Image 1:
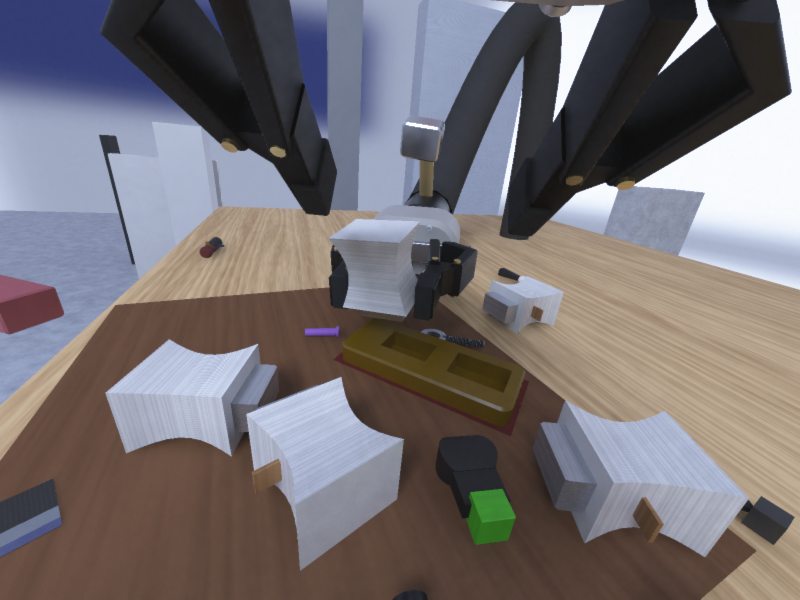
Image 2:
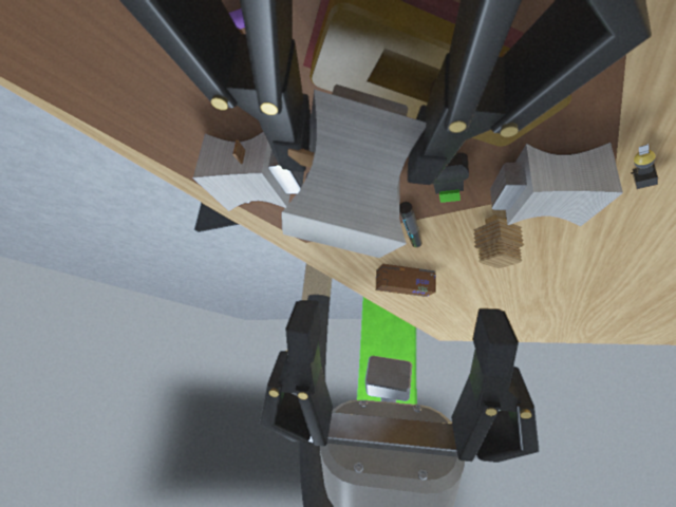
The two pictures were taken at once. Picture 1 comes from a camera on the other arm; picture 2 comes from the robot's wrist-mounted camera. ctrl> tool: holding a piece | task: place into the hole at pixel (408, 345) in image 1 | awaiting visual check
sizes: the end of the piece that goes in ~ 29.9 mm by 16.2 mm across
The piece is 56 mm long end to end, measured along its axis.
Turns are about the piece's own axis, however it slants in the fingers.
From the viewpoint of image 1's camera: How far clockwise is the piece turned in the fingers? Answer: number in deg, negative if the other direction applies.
9.3
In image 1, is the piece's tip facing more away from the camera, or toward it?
Away
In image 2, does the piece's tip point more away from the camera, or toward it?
Away
